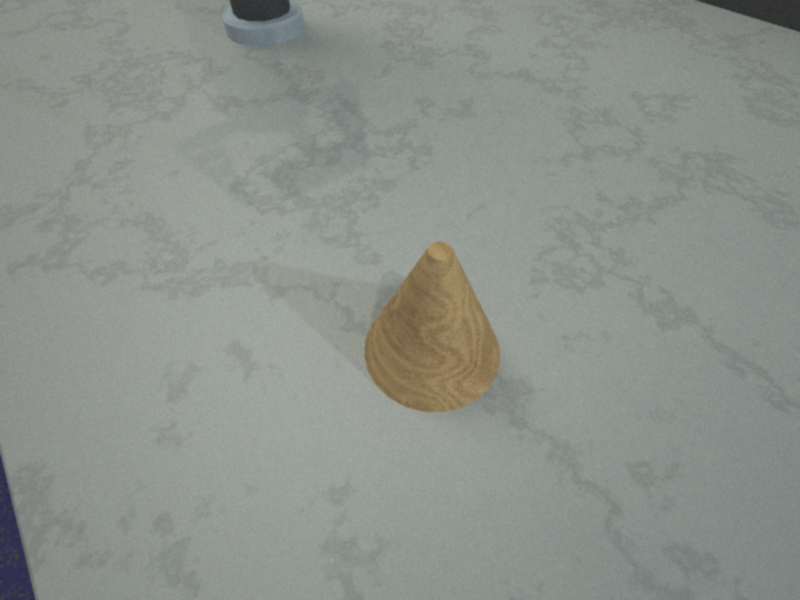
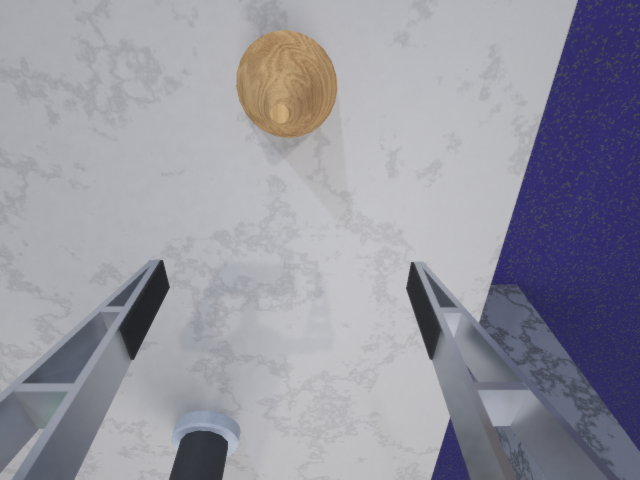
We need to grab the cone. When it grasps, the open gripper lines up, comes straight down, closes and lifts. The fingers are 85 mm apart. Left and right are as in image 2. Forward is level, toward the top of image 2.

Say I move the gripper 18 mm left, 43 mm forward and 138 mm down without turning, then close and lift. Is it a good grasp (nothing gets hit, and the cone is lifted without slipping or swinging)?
No

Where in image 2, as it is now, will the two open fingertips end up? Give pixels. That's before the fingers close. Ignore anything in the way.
(196, 77) and (338, 80)

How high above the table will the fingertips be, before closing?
57 mm
